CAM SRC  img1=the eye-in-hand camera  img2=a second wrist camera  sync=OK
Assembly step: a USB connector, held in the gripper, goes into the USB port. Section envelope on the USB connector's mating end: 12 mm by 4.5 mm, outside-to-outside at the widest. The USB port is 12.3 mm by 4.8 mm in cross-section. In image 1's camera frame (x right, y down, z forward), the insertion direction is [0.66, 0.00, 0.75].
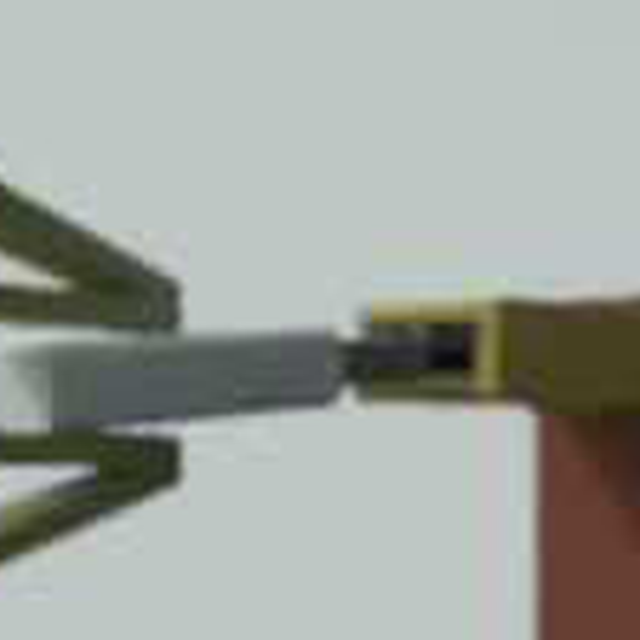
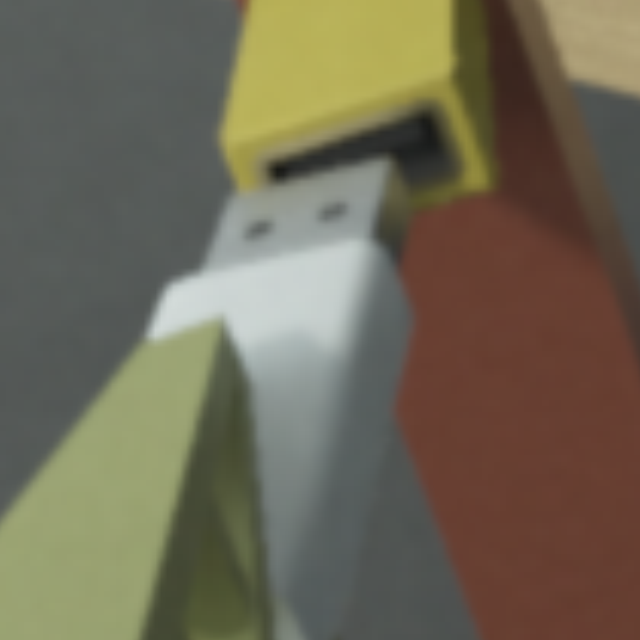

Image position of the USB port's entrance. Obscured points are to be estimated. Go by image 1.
(423, 350)
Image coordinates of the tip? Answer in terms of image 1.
(383, 358)
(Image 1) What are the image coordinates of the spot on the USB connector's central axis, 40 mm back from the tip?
(36, 388)
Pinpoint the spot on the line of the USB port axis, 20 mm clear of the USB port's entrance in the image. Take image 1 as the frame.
(290, 341)
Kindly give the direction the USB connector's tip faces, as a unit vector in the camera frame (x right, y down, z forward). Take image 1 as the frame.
[0.77, -0.09, 0.63]
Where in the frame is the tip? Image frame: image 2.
(322, 203)
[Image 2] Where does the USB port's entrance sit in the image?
(359, 166)
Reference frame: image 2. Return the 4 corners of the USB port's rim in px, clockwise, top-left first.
(263, 162), (432, 106), (455, 170), (287, 224)
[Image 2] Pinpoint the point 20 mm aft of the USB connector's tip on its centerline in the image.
(265, 382)
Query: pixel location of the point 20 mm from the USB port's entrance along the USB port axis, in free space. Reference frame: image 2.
(350, 298)
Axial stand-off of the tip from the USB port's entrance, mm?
2 mm
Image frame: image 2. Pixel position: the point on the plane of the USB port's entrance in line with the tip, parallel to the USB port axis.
(323, 188)
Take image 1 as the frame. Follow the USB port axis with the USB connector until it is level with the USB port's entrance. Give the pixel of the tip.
(398, 359)
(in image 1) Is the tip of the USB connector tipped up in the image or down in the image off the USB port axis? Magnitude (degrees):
up, 6°
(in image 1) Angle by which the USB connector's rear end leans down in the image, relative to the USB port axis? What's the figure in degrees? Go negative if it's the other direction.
6
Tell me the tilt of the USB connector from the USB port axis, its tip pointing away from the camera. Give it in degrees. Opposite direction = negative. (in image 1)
-9
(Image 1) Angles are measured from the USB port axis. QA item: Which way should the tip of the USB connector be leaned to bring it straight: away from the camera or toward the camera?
The tip should be leaned 9° away from the camera.
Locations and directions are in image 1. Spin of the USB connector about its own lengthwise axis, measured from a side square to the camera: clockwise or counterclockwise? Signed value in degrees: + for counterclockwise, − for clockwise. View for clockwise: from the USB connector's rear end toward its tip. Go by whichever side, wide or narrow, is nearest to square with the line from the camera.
-2
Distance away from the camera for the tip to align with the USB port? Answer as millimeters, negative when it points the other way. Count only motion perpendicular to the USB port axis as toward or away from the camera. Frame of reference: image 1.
-3
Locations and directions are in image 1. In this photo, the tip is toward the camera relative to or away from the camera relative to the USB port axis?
away
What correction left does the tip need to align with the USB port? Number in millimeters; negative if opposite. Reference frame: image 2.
-2
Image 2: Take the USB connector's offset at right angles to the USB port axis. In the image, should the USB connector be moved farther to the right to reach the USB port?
Yes
